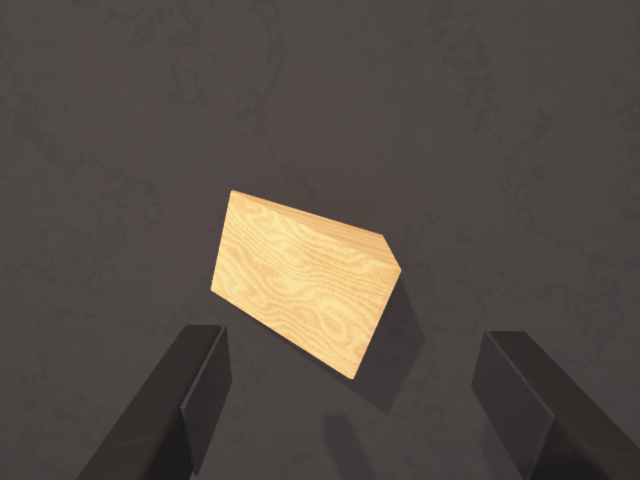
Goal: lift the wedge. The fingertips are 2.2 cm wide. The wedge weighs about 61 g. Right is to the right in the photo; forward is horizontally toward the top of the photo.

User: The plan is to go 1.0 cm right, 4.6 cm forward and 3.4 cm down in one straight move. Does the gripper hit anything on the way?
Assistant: No
